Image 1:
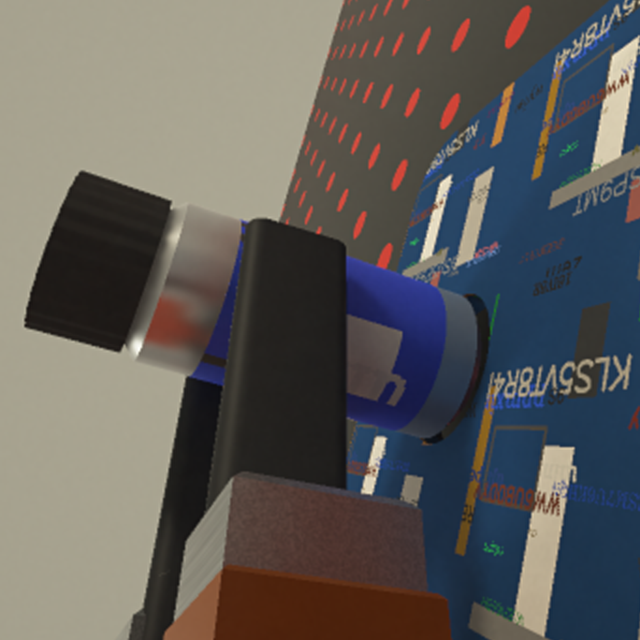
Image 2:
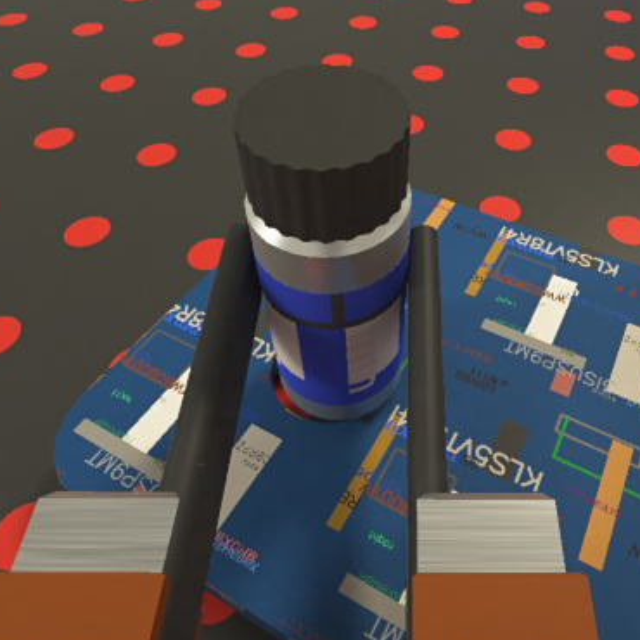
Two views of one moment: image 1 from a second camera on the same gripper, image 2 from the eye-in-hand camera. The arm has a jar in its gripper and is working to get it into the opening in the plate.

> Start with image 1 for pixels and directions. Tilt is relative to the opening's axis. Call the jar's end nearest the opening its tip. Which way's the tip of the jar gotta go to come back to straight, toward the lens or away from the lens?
Toward
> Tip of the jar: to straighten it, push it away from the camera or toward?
Toward
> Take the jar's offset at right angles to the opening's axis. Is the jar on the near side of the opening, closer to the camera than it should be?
Yes
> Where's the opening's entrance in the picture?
(447, 366)
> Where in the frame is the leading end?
(447, 367)
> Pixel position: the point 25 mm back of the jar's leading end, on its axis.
(299, 322)
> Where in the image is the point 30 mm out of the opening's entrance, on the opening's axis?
(271, 304)
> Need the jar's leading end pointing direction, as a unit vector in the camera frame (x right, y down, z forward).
[0.91, 0.31, 0.29]
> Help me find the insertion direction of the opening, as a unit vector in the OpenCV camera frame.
[0.91, 0.35, 0.23]
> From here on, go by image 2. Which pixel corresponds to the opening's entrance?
(335, 364)
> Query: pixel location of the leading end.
(341, 368)
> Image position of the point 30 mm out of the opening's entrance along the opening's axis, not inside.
(324, 254)
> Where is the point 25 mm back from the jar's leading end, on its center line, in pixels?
(335, 286)
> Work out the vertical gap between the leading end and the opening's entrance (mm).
0.8
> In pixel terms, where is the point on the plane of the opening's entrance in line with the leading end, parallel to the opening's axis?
(342, 370)
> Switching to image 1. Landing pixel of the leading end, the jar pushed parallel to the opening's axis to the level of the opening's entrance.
(452, 369)
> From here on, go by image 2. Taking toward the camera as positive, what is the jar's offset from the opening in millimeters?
1.6 mm
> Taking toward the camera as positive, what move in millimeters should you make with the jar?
-1.6 mm
